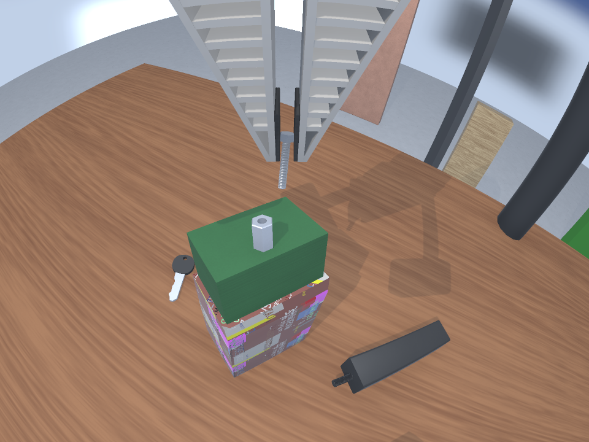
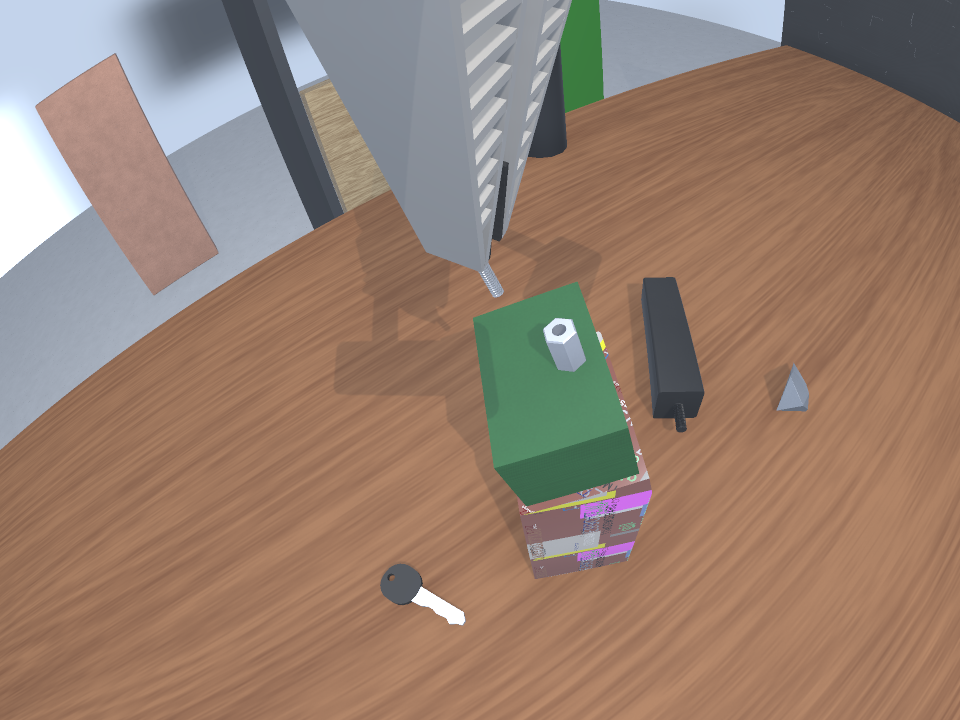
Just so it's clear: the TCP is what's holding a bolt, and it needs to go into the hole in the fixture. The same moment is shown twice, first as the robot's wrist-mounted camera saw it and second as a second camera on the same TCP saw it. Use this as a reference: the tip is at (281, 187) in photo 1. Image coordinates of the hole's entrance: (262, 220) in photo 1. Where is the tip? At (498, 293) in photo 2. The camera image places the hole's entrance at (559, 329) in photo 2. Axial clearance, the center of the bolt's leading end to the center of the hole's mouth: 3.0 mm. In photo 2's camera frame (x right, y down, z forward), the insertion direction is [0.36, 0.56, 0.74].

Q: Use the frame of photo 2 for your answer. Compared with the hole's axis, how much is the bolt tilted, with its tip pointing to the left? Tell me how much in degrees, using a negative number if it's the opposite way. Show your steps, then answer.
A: Tip at (498, 293)
10 mm back along its center line: (484, 268)
If it were straight, that would be at (486, 270)
The difference has a component of 1.8 px to the left
At about 3.39 px/mm, that's 1.8 / 3.39 = 0.5 mm
Its tail end leans asin(0.5 / 10) = 3° that way, so its tip points to the right
=> -3

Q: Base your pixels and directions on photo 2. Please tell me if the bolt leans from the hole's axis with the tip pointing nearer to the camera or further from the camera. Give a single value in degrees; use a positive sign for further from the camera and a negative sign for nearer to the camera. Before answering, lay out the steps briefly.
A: If it were straight, the bolt would be seen about 48° from end-on
It's seen about 58° from end-on
Its tail end leans 58 - 48 = 10° further from the camera, so its tip points nearer to the camera
=> -10

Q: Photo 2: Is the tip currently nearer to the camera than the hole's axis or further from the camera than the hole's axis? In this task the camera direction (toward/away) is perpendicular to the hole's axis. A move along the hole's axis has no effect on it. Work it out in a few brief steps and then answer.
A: Photo 2: tip at (498, 293), hole at (559, 329)
Photo 1: tip at (281, 187), hole at (262, 220)
Let g be the gap along the axis, d the offset away from photo 2's camera, and s the offset to the right in photo 2
s ≈ -11.8 mm
In photo 2 it looks 17.2 mm out along the axis: 0.67 g + 0.74 d + 0.05 s = 17.2
In photo 1 it looks 10.6 mm across the axis (right is positive): 0.82 d + 0.57 s = 10.6
Solving: g = 3.2 mm, d = 21.1 mm
=> further

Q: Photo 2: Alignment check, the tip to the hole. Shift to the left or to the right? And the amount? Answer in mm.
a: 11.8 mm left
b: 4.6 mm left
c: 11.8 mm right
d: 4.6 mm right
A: c
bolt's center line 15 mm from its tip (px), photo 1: (284, 158)
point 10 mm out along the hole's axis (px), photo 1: (260, 201)
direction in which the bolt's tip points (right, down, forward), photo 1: [-0.11, 0.86, 0.50]
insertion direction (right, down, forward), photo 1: [-0.02, 0.78, 0.62]
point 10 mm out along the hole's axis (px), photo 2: (549, 306)
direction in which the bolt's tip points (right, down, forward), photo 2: [0.44, 0.65, 0.62]
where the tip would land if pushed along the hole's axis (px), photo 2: (501, 300)
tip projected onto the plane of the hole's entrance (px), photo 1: (281, 192)
